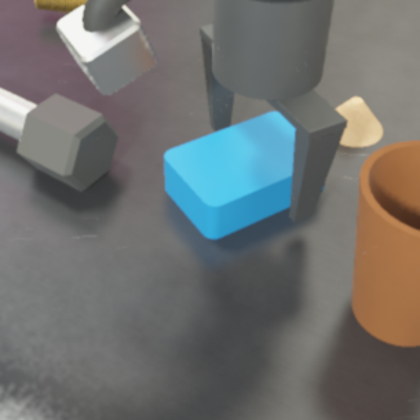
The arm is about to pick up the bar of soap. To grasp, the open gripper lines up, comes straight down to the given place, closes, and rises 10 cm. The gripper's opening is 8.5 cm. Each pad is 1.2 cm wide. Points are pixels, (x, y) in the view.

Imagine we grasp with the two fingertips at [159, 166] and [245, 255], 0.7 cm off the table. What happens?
It's held firmly, and lifts cleanly.
